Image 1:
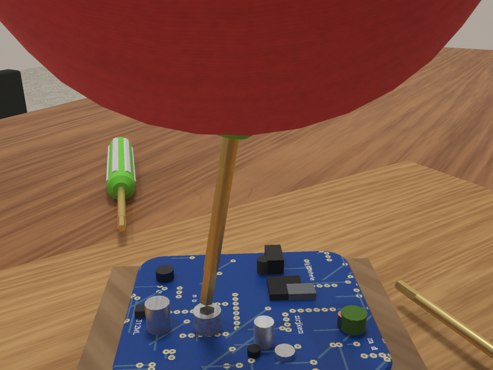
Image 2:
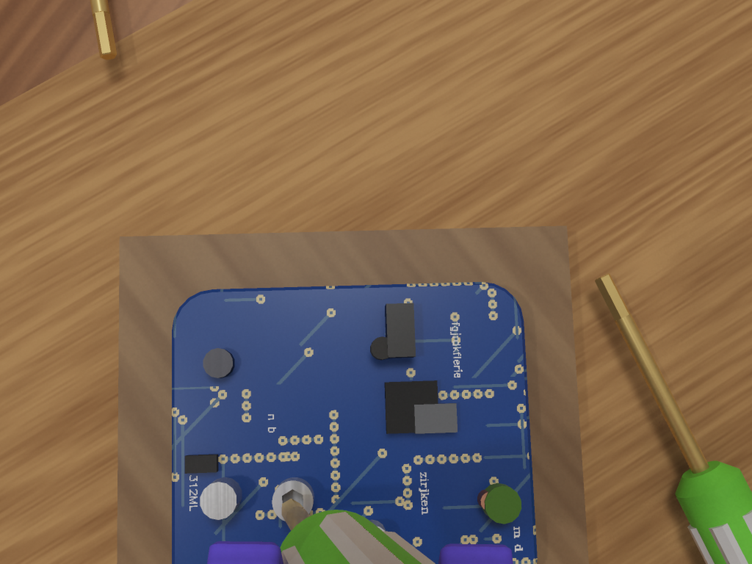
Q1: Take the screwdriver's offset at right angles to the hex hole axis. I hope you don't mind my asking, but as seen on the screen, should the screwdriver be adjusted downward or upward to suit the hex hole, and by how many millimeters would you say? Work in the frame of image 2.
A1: Upward, 0.9 mm
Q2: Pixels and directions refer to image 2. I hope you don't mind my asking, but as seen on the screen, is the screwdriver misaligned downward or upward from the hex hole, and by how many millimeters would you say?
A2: Downward, 0.9 mm
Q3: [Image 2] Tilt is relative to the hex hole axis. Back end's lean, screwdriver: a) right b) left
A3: a
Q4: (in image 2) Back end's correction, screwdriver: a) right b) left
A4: b
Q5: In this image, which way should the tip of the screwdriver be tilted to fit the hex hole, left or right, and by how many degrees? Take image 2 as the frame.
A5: Right, 9.4 degrees
